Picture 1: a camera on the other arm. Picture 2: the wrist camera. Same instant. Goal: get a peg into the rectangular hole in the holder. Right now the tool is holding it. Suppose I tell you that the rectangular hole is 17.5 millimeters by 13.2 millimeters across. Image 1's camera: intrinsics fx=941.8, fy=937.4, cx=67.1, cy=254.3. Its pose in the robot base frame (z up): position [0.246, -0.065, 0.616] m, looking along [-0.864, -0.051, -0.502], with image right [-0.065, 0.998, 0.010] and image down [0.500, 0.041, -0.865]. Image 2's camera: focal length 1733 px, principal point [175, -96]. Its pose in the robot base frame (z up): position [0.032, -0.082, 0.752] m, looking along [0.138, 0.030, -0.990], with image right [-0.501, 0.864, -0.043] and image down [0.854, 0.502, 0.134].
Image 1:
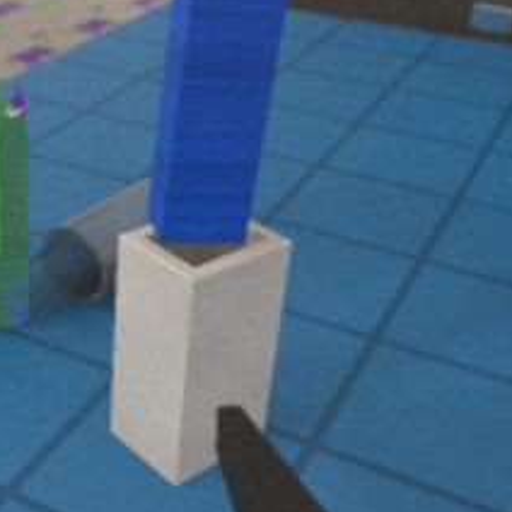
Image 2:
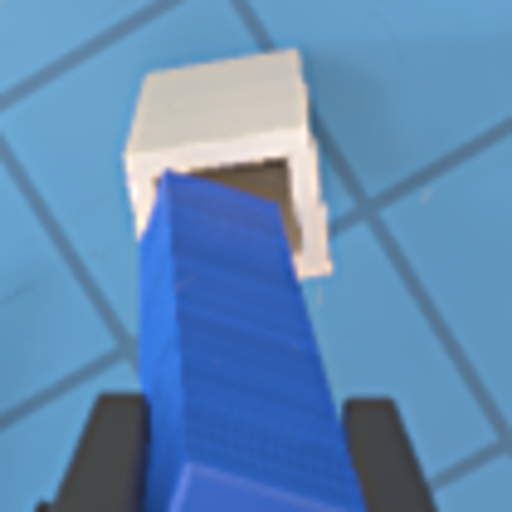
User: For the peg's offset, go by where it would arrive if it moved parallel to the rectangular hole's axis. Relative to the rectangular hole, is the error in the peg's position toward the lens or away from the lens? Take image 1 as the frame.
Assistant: Toward the lens
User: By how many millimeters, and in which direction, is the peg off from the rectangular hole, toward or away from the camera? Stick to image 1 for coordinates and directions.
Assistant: 2.0 mm toward the camera
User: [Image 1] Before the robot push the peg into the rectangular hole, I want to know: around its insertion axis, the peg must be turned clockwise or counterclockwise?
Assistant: Counterclockwise
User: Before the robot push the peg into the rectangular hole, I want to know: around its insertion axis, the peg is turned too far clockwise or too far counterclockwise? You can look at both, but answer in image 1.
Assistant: Too far clockwise
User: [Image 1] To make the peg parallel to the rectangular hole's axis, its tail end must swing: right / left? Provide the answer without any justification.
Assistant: Left
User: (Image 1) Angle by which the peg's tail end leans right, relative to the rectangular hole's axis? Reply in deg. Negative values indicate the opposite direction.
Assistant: 3
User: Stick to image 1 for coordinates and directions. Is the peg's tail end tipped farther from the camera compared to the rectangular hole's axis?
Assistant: Yes
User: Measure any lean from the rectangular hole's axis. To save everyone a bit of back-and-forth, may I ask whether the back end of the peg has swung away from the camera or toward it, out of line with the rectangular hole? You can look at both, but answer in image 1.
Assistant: Away
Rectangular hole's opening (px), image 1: [205, 237]
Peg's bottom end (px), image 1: [194, 231]
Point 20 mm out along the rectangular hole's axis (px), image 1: [215, 135]
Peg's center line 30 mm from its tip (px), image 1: [218, 68]
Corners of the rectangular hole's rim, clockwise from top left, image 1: [145, 236], [214, 210], [265, 238], [194, 266]
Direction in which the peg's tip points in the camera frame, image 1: [-0.07, 0.88, 0.46]
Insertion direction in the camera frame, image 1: [-0.01, 0.87, 0.50]
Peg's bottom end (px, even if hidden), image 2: [207, 223]
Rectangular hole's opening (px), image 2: [228, 215]
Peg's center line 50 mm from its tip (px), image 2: [229, 374]
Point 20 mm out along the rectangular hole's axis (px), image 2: [226, 267]
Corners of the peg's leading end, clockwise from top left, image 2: [167, 170], [271, 204], [246, 275], [143, 242]
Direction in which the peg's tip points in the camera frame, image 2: [-0.03, -0.12, 0.99]
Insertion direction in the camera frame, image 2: [0.04, -0.13, 0.99]
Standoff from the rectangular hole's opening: 2.1 mm
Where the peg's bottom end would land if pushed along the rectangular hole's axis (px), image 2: [207, 218]
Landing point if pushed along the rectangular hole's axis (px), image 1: [193, 241]
